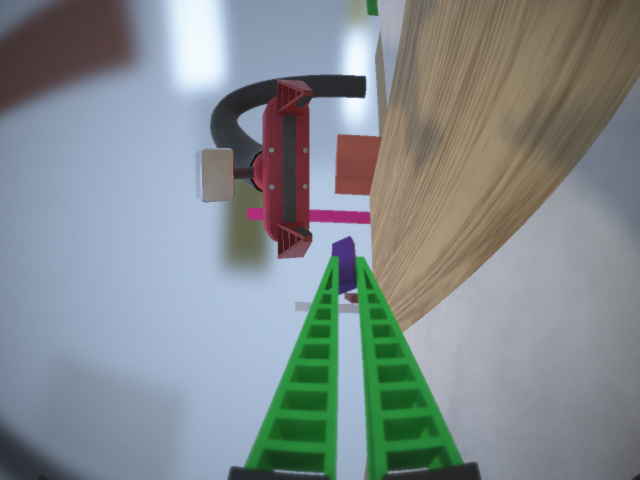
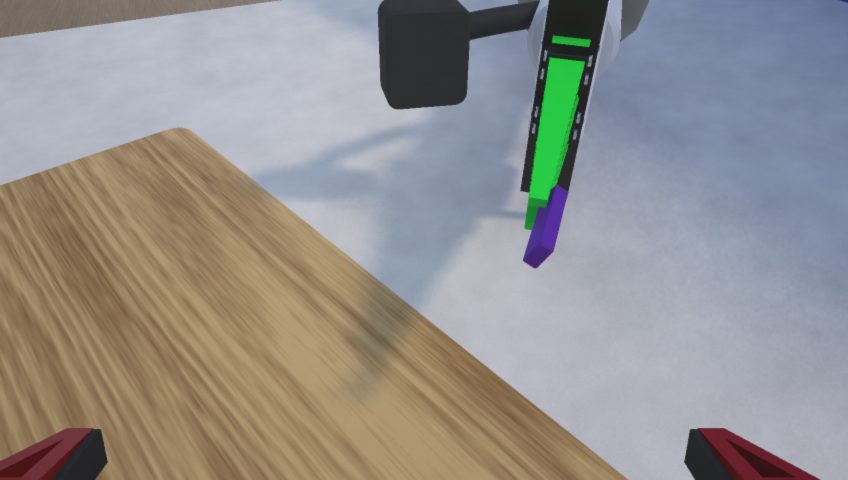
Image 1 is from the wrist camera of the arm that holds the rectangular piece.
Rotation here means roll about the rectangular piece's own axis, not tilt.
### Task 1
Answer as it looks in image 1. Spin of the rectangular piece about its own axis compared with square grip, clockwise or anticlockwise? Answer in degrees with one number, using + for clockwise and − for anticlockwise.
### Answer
-27

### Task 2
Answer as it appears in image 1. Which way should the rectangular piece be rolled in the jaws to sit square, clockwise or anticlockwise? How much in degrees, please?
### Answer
27 deg clockwise

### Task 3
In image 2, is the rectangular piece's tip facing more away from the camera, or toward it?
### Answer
toward
